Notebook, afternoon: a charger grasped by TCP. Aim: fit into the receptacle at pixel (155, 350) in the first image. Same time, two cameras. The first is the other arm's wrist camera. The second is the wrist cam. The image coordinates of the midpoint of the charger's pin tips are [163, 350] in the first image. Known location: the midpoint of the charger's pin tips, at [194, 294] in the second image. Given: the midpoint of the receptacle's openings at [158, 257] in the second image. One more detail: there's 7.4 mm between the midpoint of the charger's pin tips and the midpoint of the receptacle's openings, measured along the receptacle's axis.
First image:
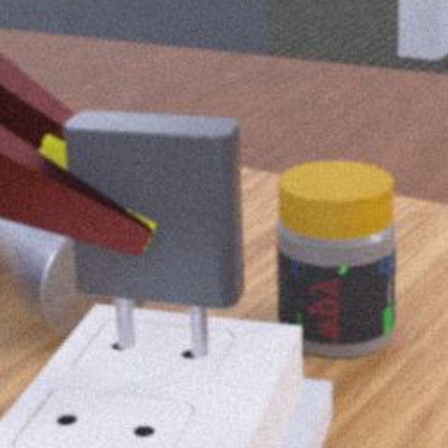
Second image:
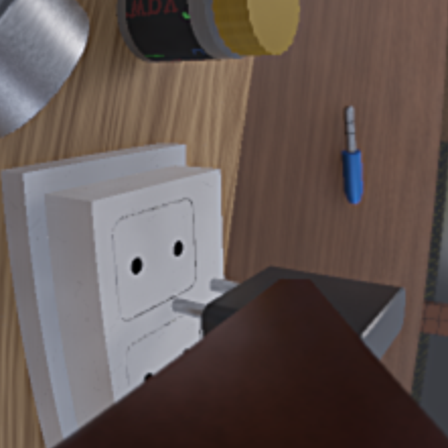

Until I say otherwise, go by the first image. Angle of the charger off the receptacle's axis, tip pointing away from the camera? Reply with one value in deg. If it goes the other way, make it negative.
1
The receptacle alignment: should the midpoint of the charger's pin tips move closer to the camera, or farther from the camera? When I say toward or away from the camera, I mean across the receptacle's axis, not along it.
farther
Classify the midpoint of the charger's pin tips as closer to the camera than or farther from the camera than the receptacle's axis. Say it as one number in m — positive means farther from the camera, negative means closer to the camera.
-0.0138
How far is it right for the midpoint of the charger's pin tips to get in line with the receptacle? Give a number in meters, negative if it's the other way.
-0.0021
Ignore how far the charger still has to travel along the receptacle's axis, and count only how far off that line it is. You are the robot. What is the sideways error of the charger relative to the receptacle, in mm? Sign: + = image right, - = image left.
+2.1 mm
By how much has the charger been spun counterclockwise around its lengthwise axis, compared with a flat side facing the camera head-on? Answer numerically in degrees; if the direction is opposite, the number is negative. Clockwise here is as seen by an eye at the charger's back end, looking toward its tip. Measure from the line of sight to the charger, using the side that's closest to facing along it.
-20
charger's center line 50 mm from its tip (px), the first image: [152, 158]
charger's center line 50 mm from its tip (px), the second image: [352, 327]
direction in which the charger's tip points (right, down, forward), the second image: [-0.91, -0.09, 0.40]
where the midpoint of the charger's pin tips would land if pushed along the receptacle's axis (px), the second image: [175, 289]
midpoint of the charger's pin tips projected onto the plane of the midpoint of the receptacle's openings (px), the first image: [165, 377]
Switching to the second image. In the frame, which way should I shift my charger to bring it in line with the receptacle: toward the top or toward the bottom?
top
